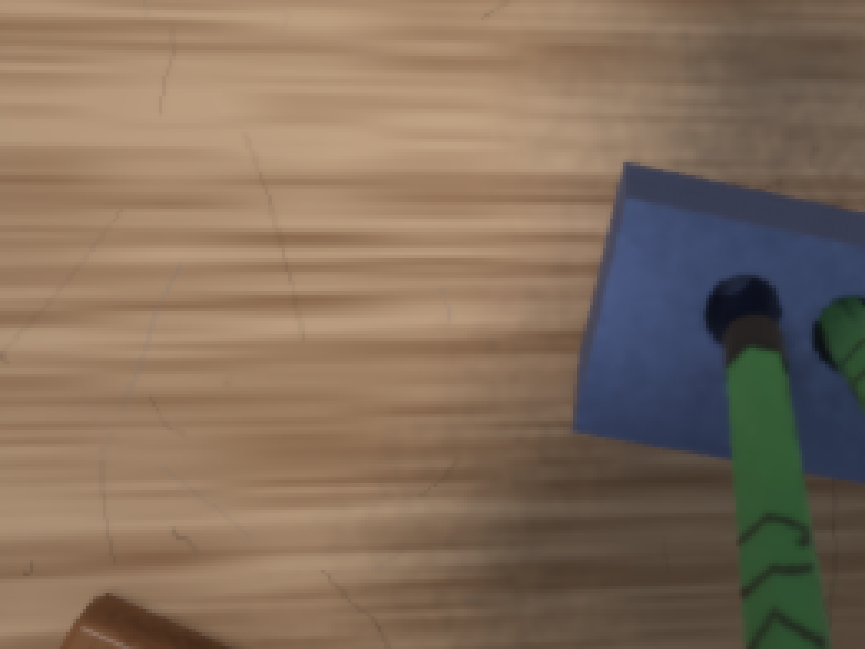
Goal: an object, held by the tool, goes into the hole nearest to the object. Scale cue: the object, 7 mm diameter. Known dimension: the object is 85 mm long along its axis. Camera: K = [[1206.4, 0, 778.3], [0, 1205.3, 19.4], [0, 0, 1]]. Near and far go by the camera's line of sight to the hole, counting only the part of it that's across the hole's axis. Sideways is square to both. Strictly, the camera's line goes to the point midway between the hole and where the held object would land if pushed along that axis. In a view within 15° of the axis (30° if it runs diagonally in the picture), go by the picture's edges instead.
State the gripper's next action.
Tilt the object's tail end 7° to the right and 8° nearer to the camera, pivoting on its leading end. Then slide it straight in.
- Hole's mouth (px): (743, 314)
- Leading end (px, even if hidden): (753, 337)
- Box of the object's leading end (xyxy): [731, 318, 774, 357]
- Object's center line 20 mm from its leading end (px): (764, 432)
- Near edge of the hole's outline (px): (730, 278)
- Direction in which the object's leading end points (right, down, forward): [-0.08, -0.22, 0.97]
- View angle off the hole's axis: 17°
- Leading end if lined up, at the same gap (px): (750, 332)
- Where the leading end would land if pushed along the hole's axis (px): (745, 318)
